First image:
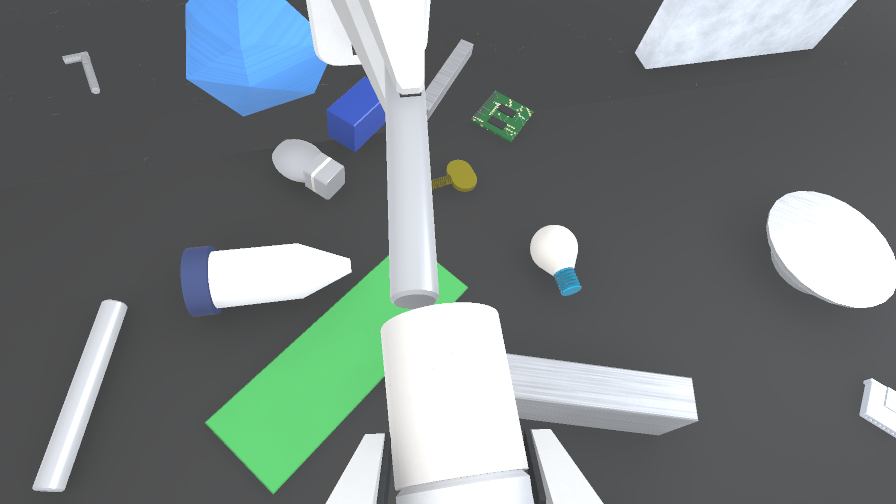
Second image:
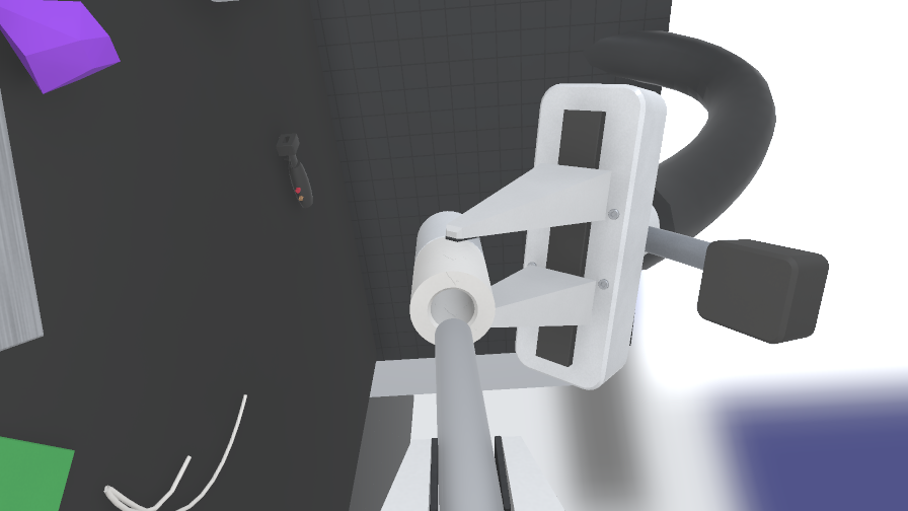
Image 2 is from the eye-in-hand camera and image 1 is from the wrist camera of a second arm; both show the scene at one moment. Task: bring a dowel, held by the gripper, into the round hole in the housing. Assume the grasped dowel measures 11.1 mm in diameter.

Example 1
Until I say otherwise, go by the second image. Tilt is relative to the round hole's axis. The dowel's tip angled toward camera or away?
away

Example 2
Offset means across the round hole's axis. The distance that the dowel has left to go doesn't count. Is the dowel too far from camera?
Yes

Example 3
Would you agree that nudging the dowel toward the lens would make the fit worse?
No
